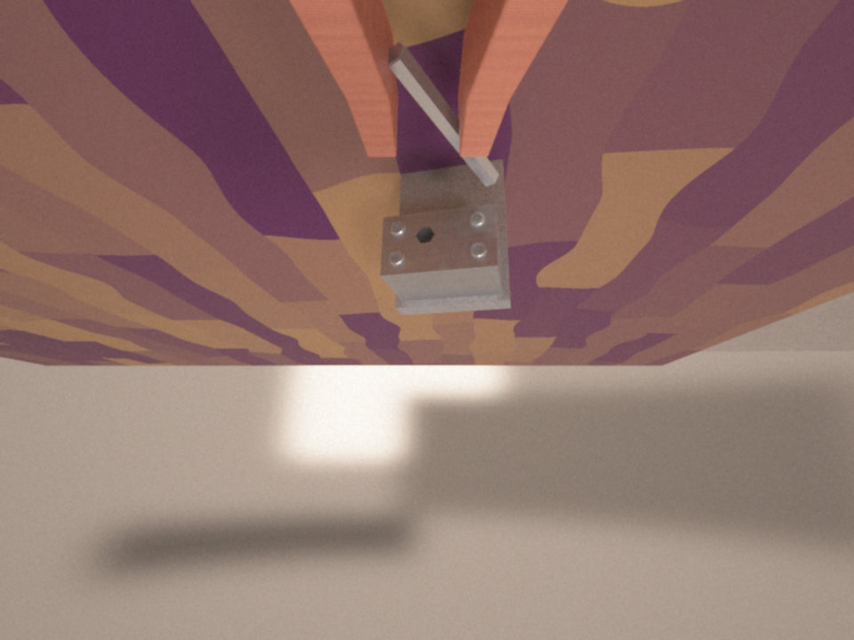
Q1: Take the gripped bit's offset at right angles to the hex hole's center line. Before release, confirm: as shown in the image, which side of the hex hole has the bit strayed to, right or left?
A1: Right
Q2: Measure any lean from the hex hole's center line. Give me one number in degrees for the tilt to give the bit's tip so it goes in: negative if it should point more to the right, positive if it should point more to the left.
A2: +19°
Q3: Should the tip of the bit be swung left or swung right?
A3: It should be swung left.
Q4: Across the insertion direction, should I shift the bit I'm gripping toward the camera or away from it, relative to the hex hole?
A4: I should shift it toward the camera.
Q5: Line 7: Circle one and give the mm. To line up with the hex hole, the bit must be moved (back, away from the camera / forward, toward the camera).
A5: Forward, toward the camera, 8.7 mm
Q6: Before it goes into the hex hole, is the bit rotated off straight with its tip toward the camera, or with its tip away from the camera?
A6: It's rotated with its tip toward the camera.
